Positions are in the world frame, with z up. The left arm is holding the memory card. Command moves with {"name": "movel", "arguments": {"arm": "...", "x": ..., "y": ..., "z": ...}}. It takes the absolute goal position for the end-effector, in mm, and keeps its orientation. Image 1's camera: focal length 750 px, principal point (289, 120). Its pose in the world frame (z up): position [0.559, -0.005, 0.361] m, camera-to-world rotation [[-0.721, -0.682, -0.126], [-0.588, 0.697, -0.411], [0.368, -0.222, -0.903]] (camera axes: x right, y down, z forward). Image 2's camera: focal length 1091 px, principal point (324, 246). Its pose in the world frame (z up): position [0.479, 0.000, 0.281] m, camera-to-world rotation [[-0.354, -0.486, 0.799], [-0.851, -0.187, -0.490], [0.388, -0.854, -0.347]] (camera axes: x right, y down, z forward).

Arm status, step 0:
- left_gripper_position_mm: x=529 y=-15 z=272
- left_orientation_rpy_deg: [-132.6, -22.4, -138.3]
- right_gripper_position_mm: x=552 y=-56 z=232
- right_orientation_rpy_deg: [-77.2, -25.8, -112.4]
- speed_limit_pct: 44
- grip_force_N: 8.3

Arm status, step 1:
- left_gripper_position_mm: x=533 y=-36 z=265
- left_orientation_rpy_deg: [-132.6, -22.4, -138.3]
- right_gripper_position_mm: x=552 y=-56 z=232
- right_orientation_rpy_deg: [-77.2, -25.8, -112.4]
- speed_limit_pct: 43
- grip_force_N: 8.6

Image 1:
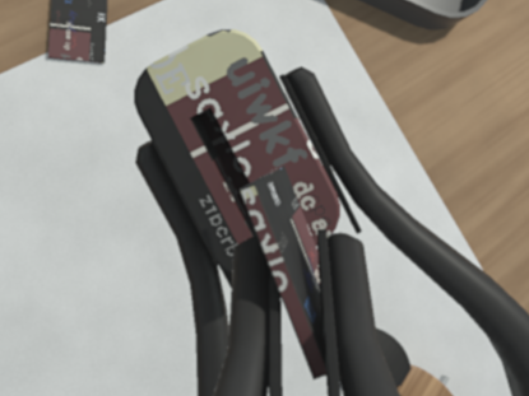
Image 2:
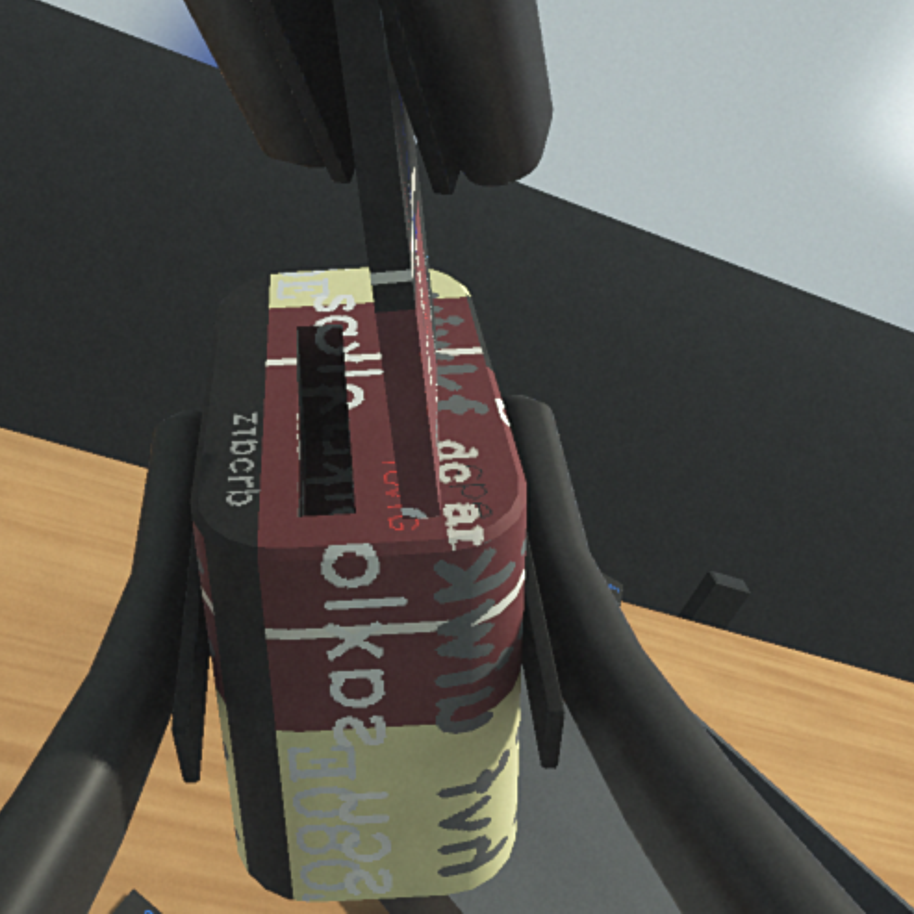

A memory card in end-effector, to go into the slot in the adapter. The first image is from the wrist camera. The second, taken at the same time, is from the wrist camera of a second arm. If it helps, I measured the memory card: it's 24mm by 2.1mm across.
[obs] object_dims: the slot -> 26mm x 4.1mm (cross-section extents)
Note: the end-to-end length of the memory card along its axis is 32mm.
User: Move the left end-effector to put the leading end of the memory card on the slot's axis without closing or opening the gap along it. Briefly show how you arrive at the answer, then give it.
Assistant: Now at x=533 y=-36 z=265
Move by x=14 y=1 z=-2
x: 533 + 14 = 547
y: -36 + 1 = -35
z: 265 - 2 = 263
Answer: {"name": "movel", "arguments": {"arm": "left", "x": 547, "y": -35, "z": 263}}

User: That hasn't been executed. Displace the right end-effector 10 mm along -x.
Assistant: {"name": "movel", "arguments": {"arm": "right", "x": 542, "y": -56, "z": 232}}

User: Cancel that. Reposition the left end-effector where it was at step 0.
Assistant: {"name": "movel", "arguments": {"arm": "left", "x": 529, "y": -15, "z": 272}}
